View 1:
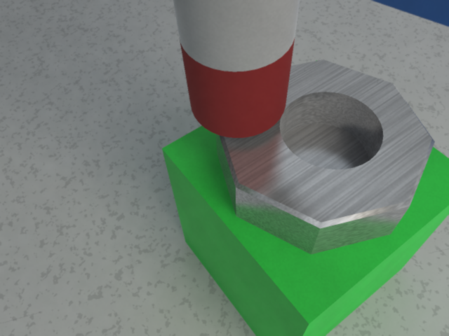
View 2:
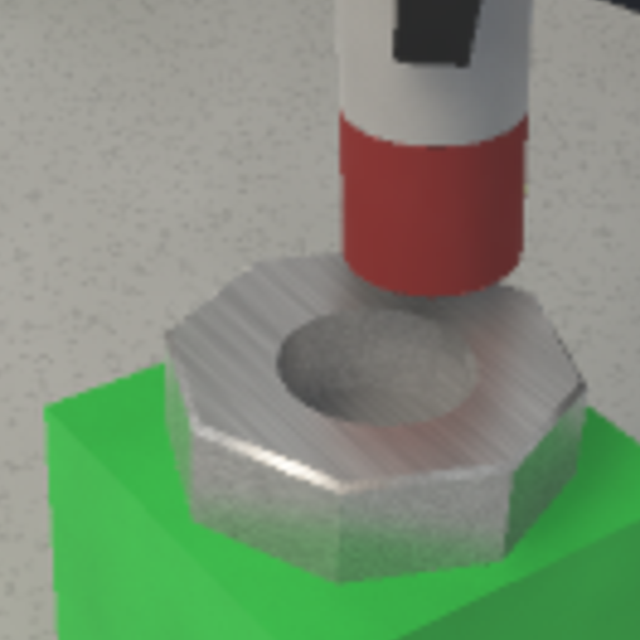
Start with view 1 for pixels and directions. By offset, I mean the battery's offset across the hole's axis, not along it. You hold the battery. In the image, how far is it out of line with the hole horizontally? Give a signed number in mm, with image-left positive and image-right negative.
+32.5 mm
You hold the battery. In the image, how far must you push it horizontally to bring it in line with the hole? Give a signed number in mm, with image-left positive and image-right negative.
-32.5 mm
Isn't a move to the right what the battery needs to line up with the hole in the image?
Yes
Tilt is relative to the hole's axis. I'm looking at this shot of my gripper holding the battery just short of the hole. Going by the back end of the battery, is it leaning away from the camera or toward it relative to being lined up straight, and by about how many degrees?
Toward the camera, 3°
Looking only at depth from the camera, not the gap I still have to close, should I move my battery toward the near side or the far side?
Toward the near side.
